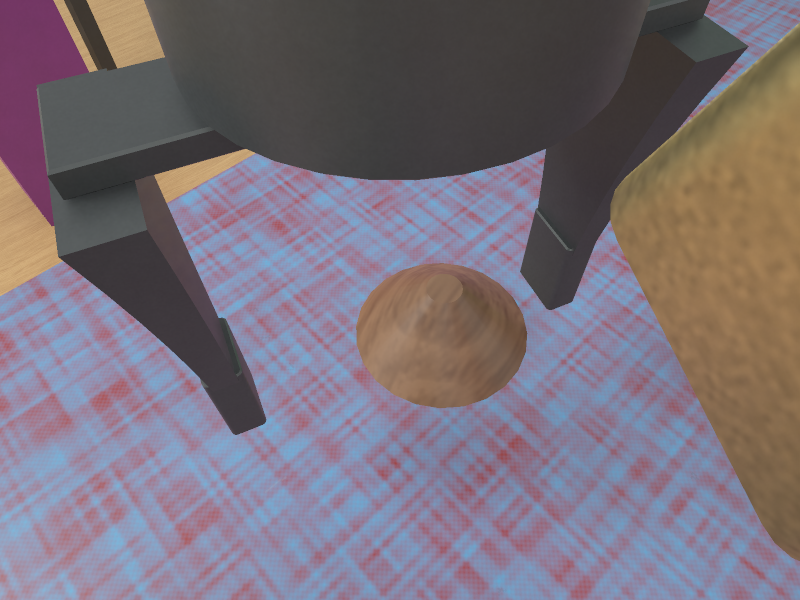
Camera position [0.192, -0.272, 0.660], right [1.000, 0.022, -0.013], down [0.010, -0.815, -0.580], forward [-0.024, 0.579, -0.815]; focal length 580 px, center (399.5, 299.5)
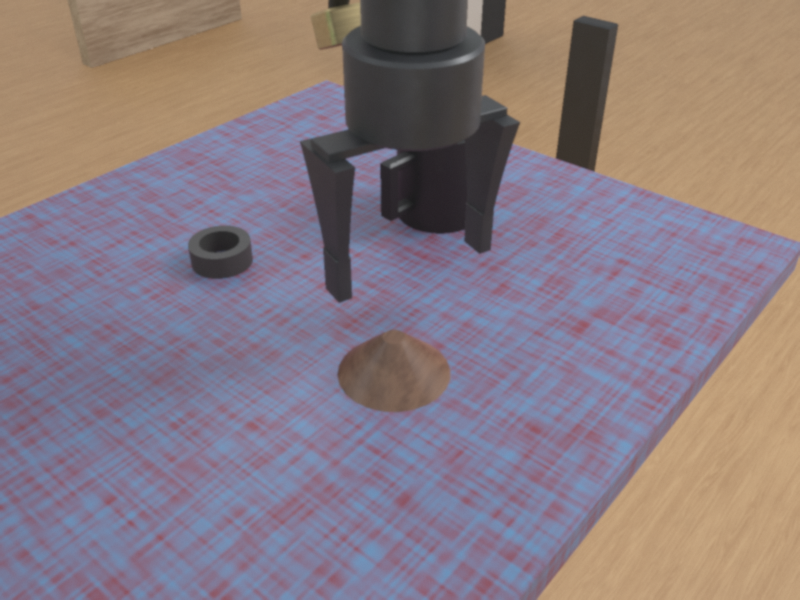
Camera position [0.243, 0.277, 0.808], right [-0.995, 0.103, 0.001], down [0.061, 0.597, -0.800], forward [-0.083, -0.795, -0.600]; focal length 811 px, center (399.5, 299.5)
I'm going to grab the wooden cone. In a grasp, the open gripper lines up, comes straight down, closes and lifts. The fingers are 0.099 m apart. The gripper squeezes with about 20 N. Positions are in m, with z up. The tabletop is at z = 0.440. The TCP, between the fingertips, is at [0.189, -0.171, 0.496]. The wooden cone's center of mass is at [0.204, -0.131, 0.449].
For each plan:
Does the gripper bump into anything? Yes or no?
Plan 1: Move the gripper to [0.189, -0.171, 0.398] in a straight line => Yes
